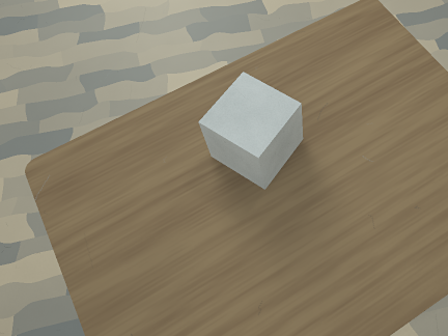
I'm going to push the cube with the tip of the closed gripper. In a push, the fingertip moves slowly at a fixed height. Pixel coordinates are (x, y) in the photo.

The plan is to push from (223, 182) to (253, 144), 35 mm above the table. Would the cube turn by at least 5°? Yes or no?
Yes
